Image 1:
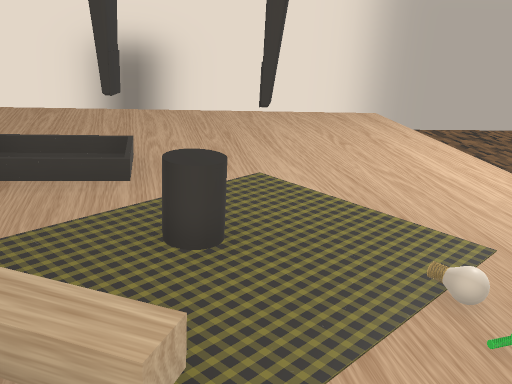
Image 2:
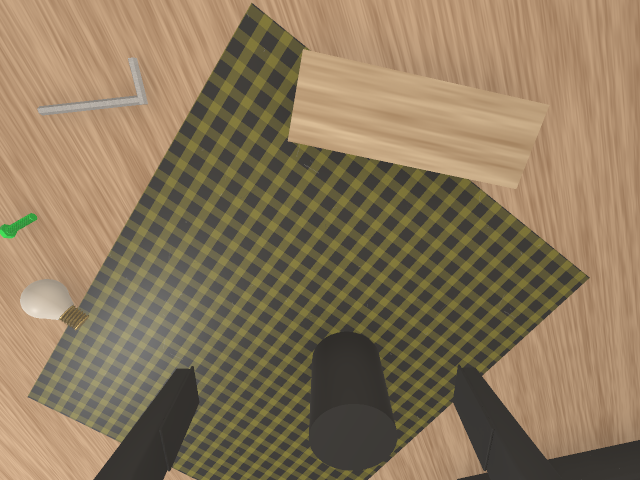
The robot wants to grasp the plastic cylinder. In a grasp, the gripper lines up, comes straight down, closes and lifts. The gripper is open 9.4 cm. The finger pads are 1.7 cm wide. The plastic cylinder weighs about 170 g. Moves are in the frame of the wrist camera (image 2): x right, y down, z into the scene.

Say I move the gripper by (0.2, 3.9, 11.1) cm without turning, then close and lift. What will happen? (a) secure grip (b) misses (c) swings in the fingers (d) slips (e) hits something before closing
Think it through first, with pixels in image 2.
Open fingertips: (256, 375) and (395, 374)
Their height above the table: 5.1 cm
Way in: clear.
The fingers overlap it by 2.5 cm from their tips.
They meet a corner or a slope.
That's too steep for friction to hold.
Answer: d

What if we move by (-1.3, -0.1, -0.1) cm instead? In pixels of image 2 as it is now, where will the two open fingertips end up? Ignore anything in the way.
(158, 383) and (419, 382)

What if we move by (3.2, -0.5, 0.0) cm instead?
(283, 371) and (542, 370)

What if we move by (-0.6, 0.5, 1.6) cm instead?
(195, 380) and (425, 379)

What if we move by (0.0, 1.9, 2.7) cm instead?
(218, 402) and (431, 401)

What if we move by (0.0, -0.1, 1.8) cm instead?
(211, 365) and (438, 364)

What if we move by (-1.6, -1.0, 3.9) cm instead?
(191, 330) and (389, 329)

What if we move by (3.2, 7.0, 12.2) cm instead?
(301, 413) and (434, 413)

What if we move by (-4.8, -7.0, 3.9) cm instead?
(124, 203) and (322, 202)
